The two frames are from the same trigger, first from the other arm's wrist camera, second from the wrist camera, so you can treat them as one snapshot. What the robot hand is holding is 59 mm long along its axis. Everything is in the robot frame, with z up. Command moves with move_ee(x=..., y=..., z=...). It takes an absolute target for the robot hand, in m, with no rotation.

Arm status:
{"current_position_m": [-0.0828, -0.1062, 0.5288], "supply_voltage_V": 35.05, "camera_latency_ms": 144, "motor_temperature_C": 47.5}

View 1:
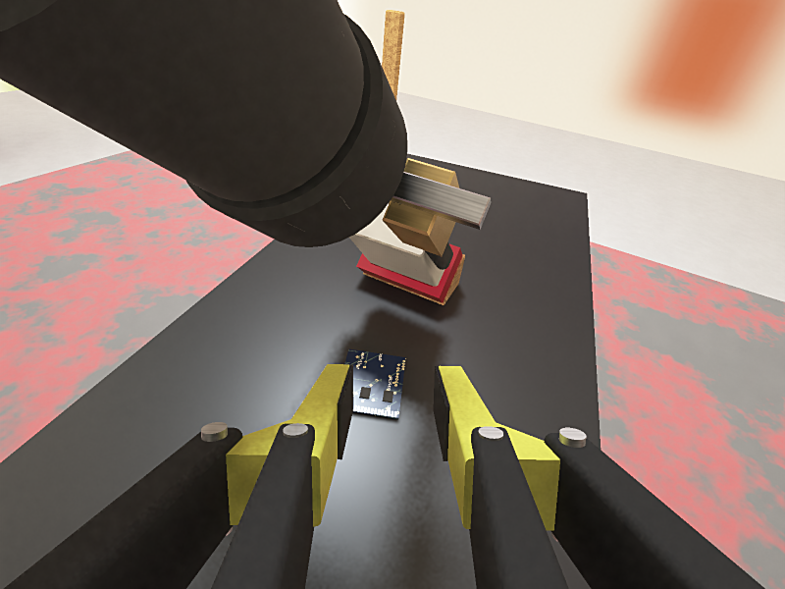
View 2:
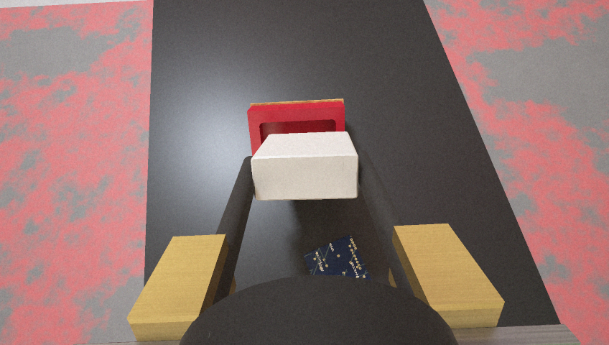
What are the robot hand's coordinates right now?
[-0.0828, -0.1062, 0.5288]
